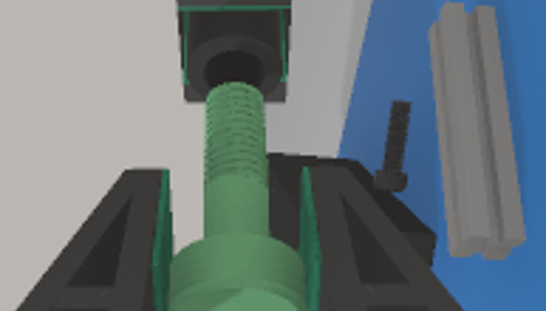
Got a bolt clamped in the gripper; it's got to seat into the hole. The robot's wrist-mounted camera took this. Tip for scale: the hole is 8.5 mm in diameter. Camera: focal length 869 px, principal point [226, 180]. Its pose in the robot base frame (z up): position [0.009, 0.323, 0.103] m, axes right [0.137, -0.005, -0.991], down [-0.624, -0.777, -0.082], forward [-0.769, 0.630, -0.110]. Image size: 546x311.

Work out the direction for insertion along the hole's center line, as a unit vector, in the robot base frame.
[0.01, 1.00, 0.00]

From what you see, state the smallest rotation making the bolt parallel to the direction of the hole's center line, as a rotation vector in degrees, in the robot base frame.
[0, 0, 0]

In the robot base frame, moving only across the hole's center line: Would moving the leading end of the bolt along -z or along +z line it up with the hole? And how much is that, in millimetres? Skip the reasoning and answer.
0 mm

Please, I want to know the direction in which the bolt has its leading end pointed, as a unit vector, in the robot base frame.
[0.01, 1.00, 0.00]

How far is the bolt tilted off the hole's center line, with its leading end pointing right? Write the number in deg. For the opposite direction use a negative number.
0
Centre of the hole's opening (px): [234, 73]
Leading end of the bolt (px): [234, 101]
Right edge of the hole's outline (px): [265, 73]
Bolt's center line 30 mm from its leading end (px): [237, 299]
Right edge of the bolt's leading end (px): [263, 101]
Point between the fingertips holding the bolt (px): [236, 221]
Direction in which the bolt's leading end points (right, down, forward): [0.00, -0.79, 0.62]
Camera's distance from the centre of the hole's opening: 11.9 cm
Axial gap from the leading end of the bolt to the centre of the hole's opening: 5 mm
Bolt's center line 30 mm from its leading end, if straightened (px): [237, 299]
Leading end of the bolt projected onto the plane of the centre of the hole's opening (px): [234, 73]
